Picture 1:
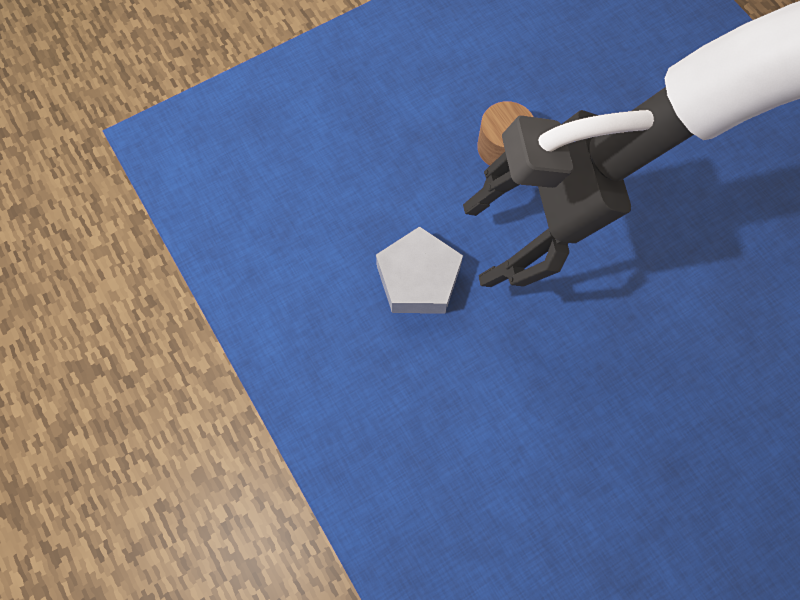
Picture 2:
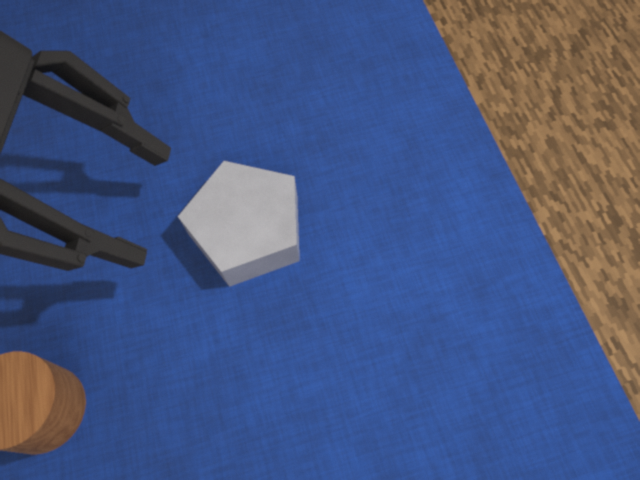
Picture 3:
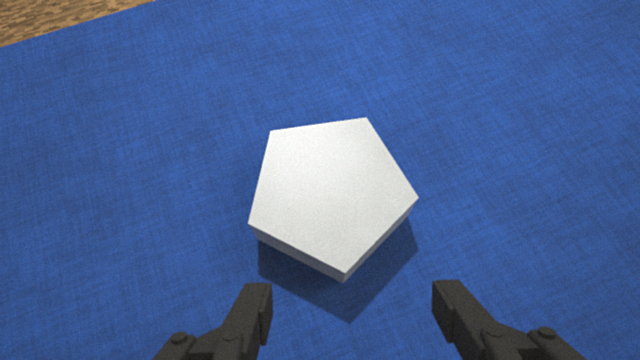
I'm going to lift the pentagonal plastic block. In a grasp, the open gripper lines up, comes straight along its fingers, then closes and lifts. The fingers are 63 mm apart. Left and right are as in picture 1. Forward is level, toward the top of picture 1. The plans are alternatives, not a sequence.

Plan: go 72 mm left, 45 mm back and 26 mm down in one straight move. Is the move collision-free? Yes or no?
No

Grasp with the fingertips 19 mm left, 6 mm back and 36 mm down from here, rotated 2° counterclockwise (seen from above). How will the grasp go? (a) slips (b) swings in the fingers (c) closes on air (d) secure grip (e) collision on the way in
a

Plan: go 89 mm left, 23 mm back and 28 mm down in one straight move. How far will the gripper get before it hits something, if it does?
About 44 mm
